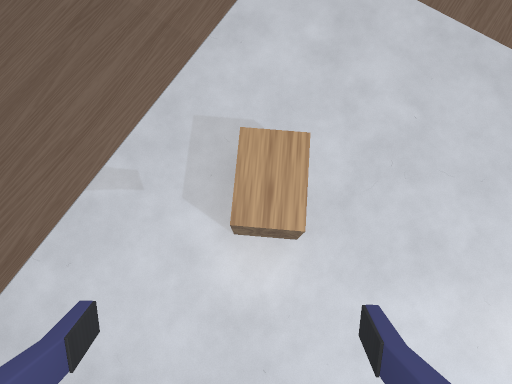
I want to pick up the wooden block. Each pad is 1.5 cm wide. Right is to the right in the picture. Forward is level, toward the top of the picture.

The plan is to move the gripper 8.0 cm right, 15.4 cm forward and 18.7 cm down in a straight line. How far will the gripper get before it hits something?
About 15.6 cm
